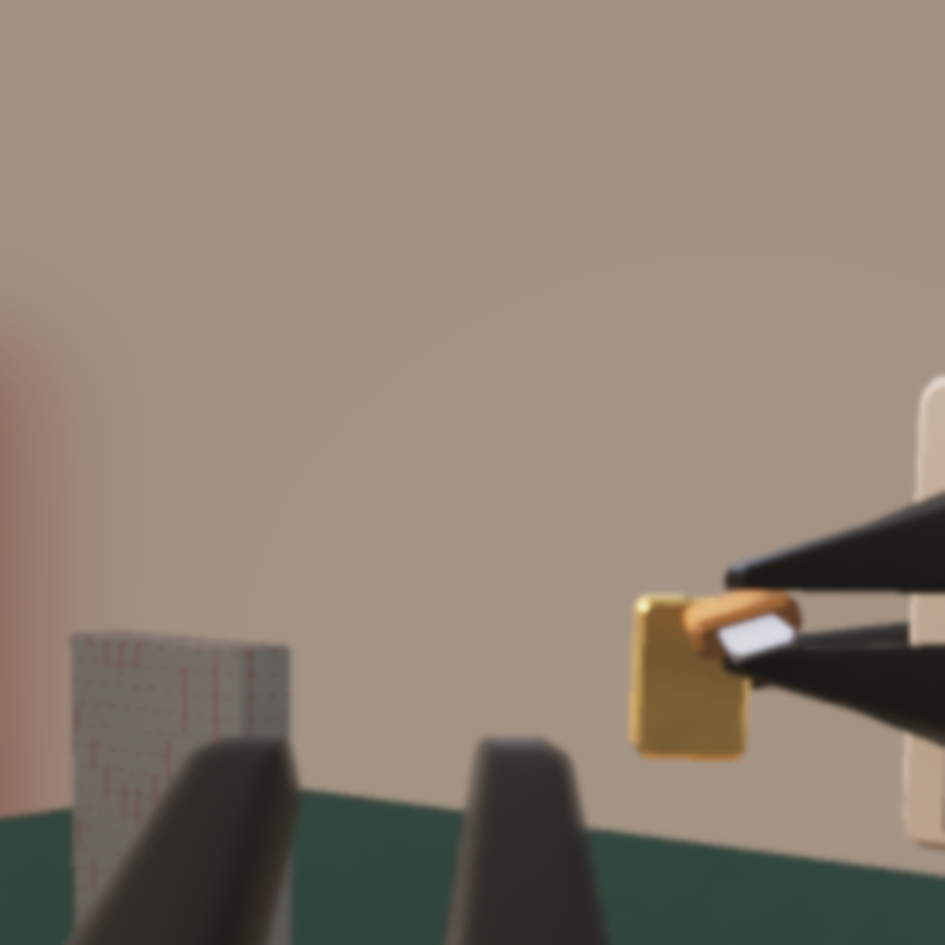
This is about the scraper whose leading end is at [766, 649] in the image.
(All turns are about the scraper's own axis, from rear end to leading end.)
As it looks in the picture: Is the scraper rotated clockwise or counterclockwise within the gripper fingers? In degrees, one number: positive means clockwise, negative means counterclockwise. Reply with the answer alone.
-19
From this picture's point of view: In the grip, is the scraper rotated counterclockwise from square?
yes
